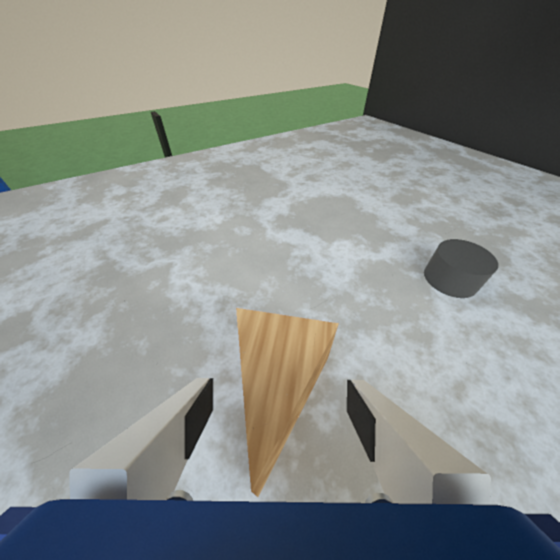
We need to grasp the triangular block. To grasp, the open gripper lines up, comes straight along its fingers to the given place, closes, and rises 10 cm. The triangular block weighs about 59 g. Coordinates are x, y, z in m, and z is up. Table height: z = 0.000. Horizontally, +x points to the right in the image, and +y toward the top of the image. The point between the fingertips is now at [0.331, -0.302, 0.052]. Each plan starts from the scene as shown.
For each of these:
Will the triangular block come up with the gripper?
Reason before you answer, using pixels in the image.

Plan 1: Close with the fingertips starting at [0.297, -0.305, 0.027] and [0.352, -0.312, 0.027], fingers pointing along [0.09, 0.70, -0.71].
Open fingertips: [210, 419] and [325, 436]
Their height above the table: 0.027 m
Way in: clear.
The fingers overlap it by 0.028 m from their tips.
Width at the pads: 0.021 m
Once gripped, the pads press on it about 20° from head-on.
Weight: about 59 g
Center of mass: [277, 374]
The pads can hold that.
Answer: Yes

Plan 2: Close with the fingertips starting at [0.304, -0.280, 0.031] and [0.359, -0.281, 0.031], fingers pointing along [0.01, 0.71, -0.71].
Open fingertips: [228, 366] and [331, 367]
Their height above the table: 0.031 m
Way in: clear.
The fingers overlap it by 0.023 m from their tips.
Width at the pads: 0.043 m
Once gripped, the pads press on it about 20° from head-on.
Weight: about 59 g
Center of mass: [277, 374]
The pads can hold that.
Answer: Yes

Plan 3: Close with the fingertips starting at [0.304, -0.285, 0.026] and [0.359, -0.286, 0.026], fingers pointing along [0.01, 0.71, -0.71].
Open fingertips: [229, 379] and [332, 380]
Their height above the table: 0.026 m
Way in: clear.
The fingers overlap it by 0.030 m from their tips.
Width at the pads: 0.039 m
Once gripped, the pads press on it about 20° from head-on.
Weight: about 59 g
Center of mass: [277, 374]
The pads can hold that.
Answer: Yes

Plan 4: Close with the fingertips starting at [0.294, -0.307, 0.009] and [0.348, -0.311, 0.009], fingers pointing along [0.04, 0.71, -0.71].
Open fingertips: [208, 434] and [313, 442]
Their height above the table: 0.009 m
Way in: clear.
The fingers overlap it by 0.039 m from their tips.
Width at the pads: 0.019 m
Once gripped, the pads press on it about 20° from head-on.
Weight: about 59 g
Center of mass: [277, 374]
The pads can hold that.
Answer: Yes

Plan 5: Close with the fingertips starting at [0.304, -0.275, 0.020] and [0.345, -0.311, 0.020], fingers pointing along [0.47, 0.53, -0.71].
Open fingertips: [232, 365] and [308, 437]
Their height above the table: 0.020 m
Way in: clear.
The fingers overlap it by 0.039 m from their tips.
Width at the pads: 0.033 m
Once gripped, the pads press on it about 20° from head-on.
Weight: about 59 g
Center of mass: [277, 374]
The pads can hold that.
Answer: Yes
